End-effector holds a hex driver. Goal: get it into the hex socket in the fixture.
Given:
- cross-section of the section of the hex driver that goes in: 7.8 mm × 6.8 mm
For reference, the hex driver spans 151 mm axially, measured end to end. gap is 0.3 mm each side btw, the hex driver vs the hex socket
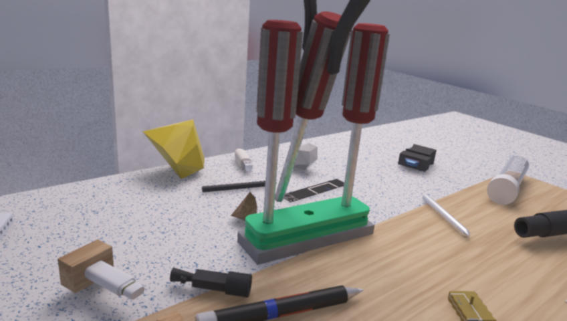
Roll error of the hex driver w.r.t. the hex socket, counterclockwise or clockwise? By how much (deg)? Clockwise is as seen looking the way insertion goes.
Hard to tell from this view: probably between 58° clockwise and 10° clockwise. A closer look or another angle would help.

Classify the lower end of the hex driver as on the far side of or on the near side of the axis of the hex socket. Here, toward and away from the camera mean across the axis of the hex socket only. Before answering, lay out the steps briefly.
Leading end at (278, 199), hex socket at (308, 212)
Gap along the axis ≈ 1.0 mm
Pushed straight in, it lands at (278, 200)
Its miss has a component of 8.7 px to the far side
Scale that way ≈ 0.57 px/mm
Offset = 8.7 / 0.57 = 15.3 mm
Answer: far side

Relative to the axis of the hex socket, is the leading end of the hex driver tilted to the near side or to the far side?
far side

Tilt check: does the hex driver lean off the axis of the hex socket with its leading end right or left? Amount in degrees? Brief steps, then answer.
Leading end at (278, 199)
50 mm back along its center line: (294, 148)
If it were straight, that would be at (283, 141)
The difference has a component of 11.9 px right
At about 1.31 px/mm, that's 11.9 / 1.31 = 9.1 mm
Its rear end leans asin(9.1 / 50) = 10° that way, so its leading end points left
Answer: 10° left

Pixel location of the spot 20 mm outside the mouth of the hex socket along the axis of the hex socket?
(311, 189)

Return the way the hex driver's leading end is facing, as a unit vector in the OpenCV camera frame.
[-0.25, 0.81, 0.54]

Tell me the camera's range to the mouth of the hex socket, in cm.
35.7 cm

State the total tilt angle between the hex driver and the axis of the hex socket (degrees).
15
